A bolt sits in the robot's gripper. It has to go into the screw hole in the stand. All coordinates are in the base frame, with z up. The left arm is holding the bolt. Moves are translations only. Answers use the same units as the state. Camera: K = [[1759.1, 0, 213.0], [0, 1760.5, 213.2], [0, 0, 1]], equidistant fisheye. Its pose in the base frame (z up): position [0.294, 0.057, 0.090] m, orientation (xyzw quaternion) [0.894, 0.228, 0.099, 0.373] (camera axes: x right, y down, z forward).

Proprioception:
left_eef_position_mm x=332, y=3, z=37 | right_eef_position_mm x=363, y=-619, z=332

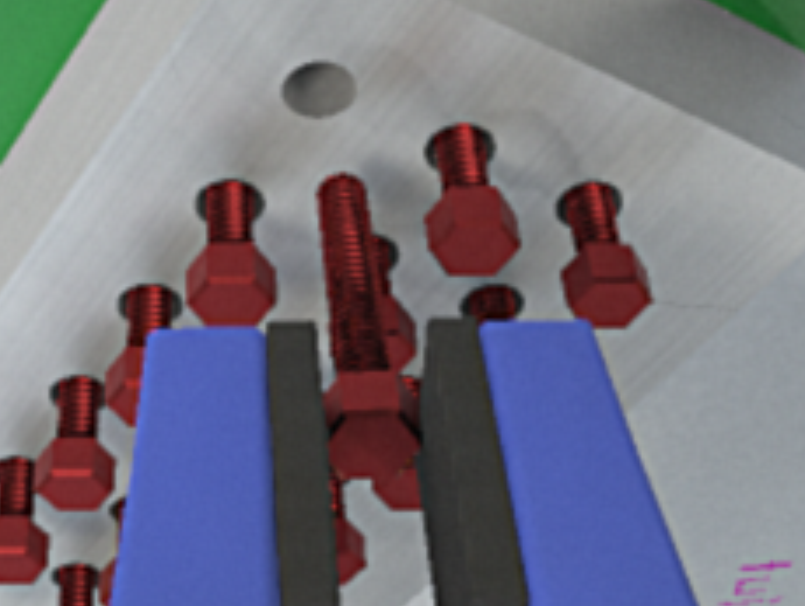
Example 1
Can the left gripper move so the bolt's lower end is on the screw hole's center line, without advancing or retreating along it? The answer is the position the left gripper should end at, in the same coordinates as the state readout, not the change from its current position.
x=329, y=6, z=37
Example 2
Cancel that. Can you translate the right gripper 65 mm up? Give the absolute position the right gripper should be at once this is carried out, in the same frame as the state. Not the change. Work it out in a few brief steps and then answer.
Now at x=363, y=-619, z=332
Move by x=0, y=0, z=65
x: 363 + 0 = 363
y: -619 + 0 = -619
z: 332 + 65 = 397
Final answer: x=363, y=-619, z=397
